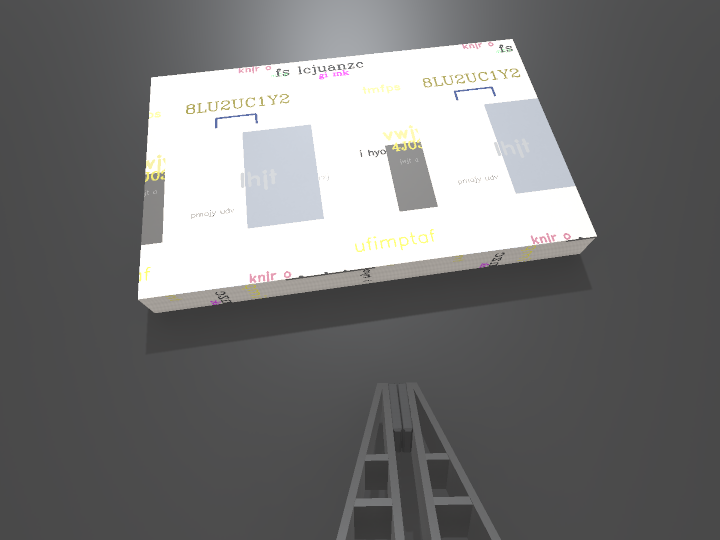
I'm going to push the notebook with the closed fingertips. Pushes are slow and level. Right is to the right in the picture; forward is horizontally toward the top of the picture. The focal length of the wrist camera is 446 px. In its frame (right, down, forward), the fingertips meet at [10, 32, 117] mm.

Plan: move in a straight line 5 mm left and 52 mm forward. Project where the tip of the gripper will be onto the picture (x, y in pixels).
[373, 222]

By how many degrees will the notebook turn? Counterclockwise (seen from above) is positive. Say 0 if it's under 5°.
0

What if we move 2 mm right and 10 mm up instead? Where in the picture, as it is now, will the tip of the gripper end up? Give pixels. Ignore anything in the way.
[405, 387]
